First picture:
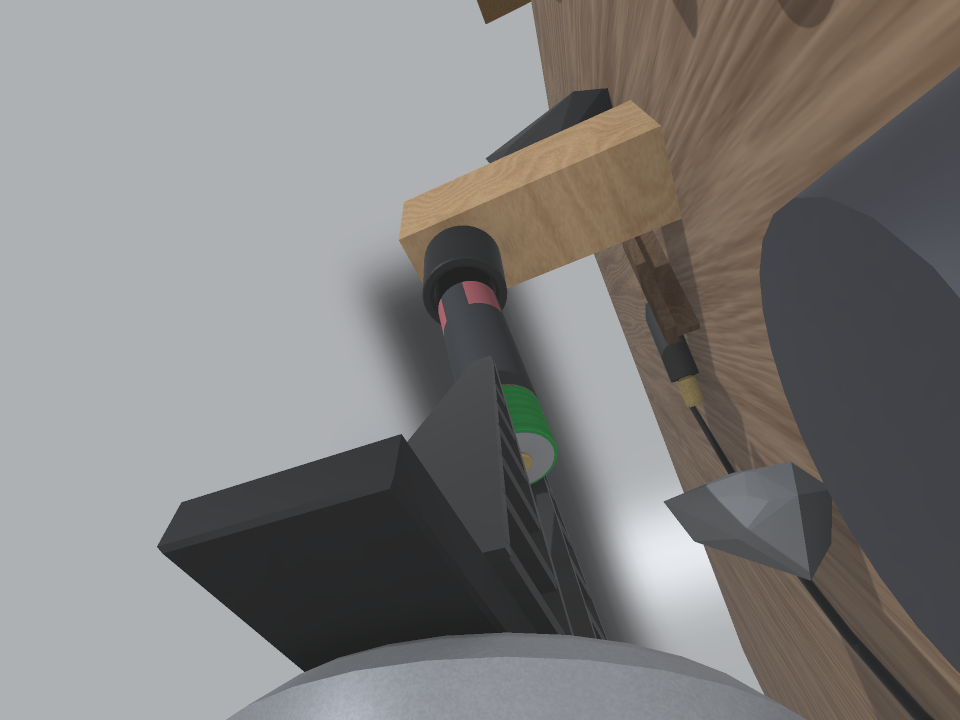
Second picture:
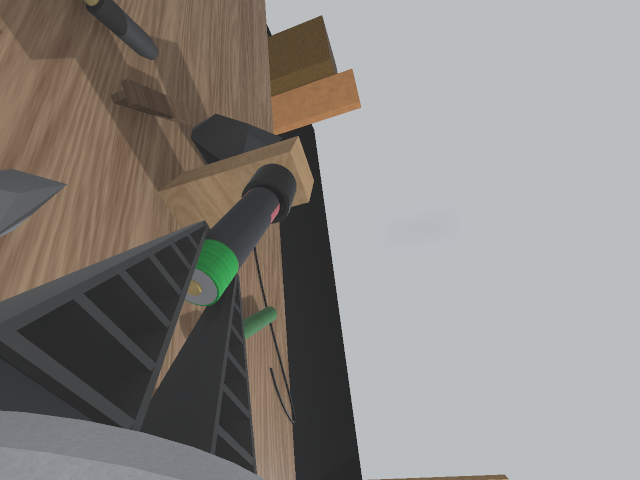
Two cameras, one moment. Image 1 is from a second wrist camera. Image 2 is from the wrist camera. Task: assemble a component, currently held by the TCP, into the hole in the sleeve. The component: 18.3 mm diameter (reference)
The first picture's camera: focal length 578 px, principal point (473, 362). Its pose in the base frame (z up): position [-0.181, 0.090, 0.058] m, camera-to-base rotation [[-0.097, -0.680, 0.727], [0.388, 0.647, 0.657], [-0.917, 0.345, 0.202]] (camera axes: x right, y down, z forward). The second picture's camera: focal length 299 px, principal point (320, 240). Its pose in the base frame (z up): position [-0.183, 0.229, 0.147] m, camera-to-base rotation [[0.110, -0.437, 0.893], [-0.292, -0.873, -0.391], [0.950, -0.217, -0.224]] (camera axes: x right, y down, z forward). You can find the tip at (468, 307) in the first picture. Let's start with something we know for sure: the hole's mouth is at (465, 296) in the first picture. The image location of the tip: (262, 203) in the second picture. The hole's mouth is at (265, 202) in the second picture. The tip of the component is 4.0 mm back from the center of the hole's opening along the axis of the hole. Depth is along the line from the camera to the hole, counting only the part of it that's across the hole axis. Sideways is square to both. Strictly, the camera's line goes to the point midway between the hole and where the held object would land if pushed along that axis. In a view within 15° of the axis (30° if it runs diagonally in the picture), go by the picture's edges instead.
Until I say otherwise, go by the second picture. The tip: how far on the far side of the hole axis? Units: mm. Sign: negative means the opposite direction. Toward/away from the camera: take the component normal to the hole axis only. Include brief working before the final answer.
The second picture: tip at (262, 203), hole at (265, 202)
The first picture: tip at (468, 307), hole at (465, 296)
Let g be the gap along the axis, d the offset away from the second picture's camera, and s the offset to the right in the second picture
s ≈ -1.3 mm
In the second picture it looks 1.0 mm out along the axis: 0.49 g + 0.87 d + 0.01 s = 1.0
In the first picture it looks 3.3 mm out along the axis: 0.5 g - 0.78 d - 0.39 s = 3.3
Solving: g = 3.9 mm, d = -1.1 mm
Answer: -1.1
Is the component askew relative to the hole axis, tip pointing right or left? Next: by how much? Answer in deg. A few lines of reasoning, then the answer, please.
Tip at (262, 203)
50 mm back along its center line: (215, 260)
If it were straight, that would be at (231, 263)
The difference has a component of 15.8 px left
At about 2.77 px/mm, that's 15.8 / 2.77 = 5.7 mm
Its rear end leans asin(5.7 / 50) = 7° that way, so its tip points right
Answer: 7° right
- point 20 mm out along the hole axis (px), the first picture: (467, 331)
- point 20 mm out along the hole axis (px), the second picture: (256, 221)
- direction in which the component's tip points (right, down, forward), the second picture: [0.19, -0.52, 0.83]
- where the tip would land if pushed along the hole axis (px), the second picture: (264, 200)
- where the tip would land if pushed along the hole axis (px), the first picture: (467, 300)
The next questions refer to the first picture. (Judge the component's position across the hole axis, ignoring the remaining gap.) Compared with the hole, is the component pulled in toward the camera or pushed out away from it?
Pushed out
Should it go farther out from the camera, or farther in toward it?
Farther in toward the camera, 1.5 mm.
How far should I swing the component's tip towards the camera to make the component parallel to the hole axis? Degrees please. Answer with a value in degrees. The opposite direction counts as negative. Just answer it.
-1
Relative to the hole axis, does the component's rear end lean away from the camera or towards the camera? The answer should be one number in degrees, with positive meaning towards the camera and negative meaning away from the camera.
-1
